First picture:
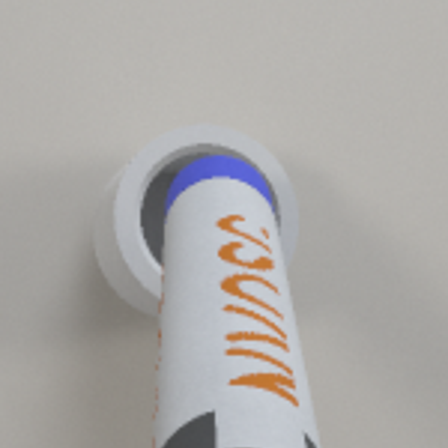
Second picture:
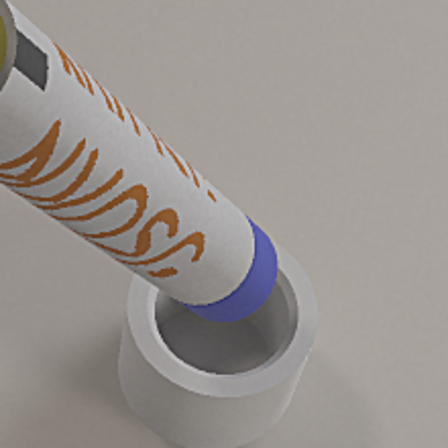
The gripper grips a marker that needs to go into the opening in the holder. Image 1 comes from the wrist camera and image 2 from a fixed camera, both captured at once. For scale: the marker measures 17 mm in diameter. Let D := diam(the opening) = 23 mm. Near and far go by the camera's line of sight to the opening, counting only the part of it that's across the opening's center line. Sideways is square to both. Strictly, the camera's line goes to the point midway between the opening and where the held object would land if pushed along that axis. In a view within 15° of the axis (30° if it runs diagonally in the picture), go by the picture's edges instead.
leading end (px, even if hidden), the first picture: [218, 204]
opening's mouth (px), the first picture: [208, 217]
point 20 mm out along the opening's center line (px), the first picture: [239, 200]
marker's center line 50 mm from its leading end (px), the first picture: [227, 330]
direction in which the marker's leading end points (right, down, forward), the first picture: [0.00, -0.32, 0.95]
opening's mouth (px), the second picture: [222, 309]
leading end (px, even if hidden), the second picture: [229, 272]
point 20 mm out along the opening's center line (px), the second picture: [239, 249]
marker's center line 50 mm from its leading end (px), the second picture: [108, 178]
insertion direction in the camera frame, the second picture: [-0.04, 0.33, 0.94]
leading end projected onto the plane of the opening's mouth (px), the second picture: [221, 303]
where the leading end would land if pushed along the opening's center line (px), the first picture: [202, 213]
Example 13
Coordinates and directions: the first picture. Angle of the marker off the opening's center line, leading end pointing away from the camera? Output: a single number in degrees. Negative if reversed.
24.8
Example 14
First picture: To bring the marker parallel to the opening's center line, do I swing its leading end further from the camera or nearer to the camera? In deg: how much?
nearer, 24.8°
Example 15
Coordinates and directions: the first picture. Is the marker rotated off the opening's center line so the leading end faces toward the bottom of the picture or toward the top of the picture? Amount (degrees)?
up, 16.7°
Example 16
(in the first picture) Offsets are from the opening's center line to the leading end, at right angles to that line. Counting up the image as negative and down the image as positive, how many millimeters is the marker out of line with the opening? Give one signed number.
-1.1 mm
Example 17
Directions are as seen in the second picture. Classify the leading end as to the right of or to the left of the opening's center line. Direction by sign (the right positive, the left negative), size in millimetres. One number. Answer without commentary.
-0.6
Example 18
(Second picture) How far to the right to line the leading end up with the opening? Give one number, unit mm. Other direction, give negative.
0.6
